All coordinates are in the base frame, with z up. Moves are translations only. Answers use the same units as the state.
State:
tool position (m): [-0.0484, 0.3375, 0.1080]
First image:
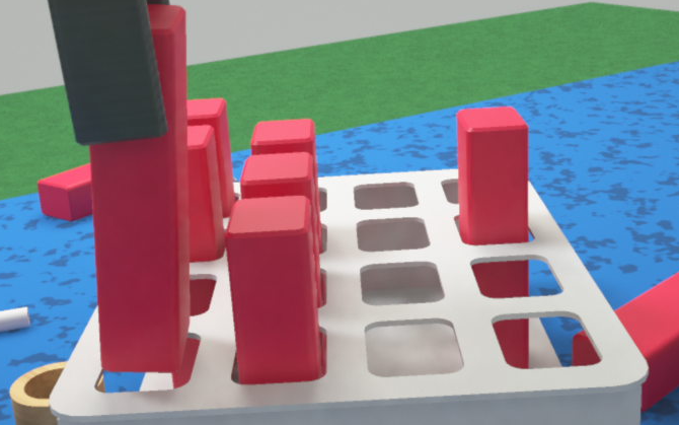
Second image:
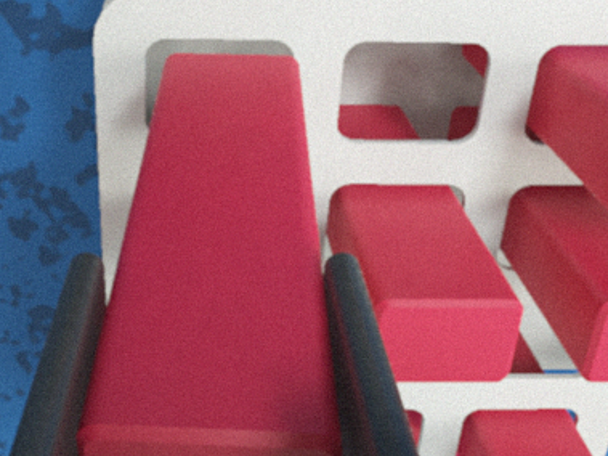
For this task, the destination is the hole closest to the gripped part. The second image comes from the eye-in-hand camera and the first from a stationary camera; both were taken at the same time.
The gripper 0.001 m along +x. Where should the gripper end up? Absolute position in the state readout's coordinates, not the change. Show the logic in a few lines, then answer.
Now at [-0.0484, 0.3375, 0.1080]
Move by [0.0010, 0.0000, 0.0000]
x: -0.0484 + 0.0010 = -0.0474
y: 0.3375 + 0.0000 = 0.3375
z: 0.1080 + 0.0000 = 0.1080
Answer: [-0.0474, 0.3375, 0.1080]
